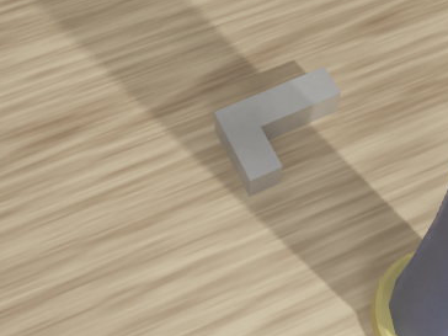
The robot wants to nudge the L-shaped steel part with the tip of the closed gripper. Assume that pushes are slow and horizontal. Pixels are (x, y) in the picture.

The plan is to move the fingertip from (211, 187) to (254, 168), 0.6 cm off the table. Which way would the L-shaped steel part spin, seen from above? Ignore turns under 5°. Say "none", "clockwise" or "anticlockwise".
anticlockwise
